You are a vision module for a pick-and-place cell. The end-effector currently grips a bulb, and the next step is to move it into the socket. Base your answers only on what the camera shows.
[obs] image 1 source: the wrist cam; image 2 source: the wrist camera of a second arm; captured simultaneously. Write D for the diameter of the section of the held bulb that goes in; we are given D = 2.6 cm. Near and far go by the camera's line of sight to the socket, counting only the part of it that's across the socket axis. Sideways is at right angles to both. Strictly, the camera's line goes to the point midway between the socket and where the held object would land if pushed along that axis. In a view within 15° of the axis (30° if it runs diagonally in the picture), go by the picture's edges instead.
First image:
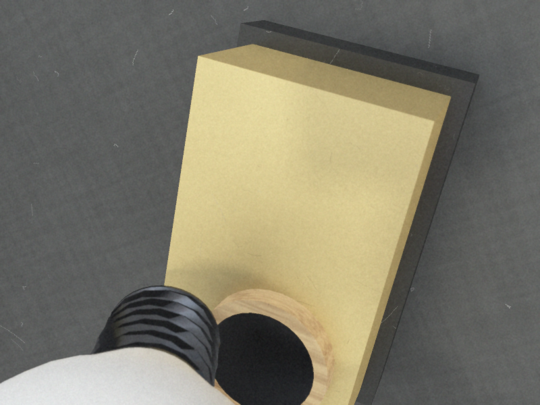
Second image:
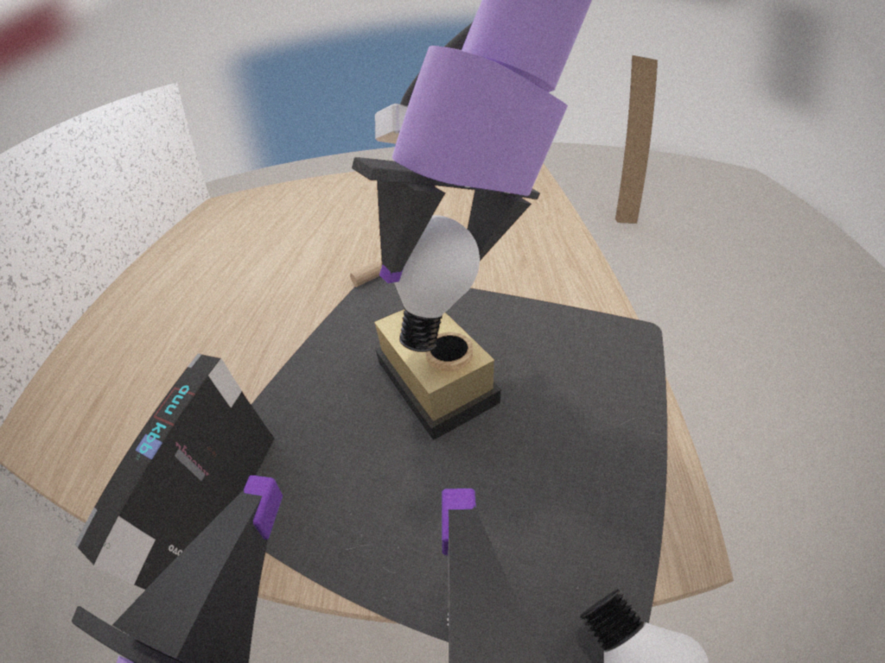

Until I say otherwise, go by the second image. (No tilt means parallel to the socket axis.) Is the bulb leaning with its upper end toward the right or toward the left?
Its upper end is leaning toward the right.

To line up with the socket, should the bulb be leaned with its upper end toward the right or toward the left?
Its upper end should be leaned toward the left.

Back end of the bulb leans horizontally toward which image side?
Right

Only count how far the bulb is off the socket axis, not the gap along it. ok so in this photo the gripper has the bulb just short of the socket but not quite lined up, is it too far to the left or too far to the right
too far to the left

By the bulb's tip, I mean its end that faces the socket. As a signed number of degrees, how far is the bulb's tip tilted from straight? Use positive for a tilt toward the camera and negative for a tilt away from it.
+12°

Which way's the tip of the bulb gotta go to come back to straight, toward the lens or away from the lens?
Away

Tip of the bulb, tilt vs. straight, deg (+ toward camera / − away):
12°

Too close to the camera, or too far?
Too close.

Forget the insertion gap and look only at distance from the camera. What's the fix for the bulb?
Move it away from the camera.
